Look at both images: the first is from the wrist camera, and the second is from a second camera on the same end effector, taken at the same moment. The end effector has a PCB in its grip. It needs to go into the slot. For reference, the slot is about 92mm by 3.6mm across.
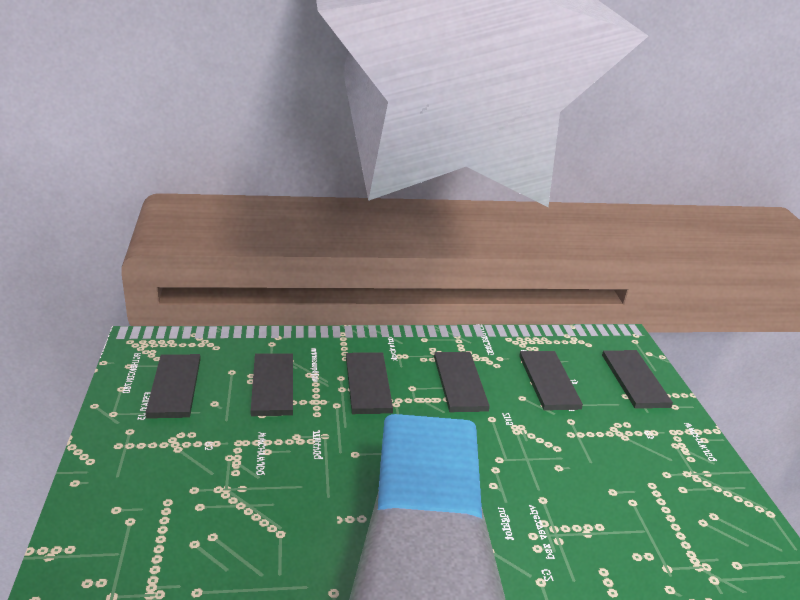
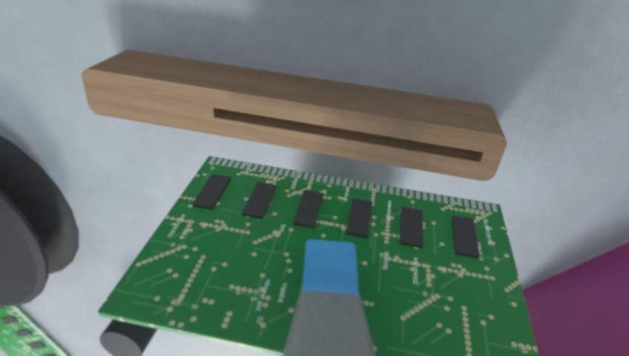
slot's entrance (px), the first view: [402, 296]
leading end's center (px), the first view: [389, 328]
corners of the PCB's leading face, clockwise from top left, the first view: [126, 325], [629, 323], [627, 331], [127, 333]
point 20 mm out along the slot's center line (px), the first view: [416, 360]
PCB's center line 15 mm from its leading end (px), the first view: [399, 380]
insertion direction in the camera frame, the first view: [-0.12, -0.56, 0.82]
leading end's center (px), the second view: [348, 180]
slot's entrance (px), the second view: [342, 134]
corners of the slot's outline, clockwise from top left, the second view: [214, 108], [482, 152], [479, 161], [214, 117]
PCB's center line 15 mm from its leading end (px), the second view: [341, 212]
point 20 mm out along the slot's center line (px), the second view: [333, 163]
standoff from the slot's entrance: 18.7 mm
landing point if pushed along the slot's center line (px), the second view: [355, 151]
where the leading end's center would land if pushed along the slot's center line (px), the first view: [378, 270]
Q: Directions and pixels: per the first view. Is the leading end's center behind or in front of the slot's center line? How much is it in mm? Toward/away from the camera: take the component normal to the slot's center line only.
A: 7.0 mm in front
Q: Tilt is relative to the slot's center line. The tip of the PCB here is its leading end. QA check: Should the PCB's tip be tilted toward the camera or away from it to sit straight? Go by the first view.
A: The tip should be tilted 4° toward the camera.
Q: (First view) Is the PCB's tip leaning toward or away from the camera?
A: It's leaning away from the camera.
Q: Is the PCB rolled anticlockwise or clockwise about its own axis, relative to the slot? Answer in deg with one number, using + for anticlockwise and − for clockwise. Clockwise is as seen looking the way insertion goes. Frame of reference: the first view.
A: 0
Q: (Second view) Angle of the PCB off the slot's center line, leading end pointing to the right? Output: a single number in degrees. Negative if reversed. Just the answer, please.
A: -1
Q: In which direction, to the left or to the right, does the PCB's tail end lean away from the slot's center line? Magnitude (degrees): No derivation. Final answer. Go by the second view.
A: 1° right
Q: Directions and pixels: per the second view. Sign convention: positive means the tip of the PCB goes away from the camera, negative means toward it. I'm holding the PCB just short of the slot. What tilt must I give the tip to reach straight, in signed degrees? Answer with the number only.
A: 4
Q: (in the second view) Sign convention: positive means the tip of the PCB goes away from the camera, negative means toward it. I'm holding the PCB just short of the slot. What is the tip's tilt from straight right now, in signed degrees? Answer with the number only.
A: -4
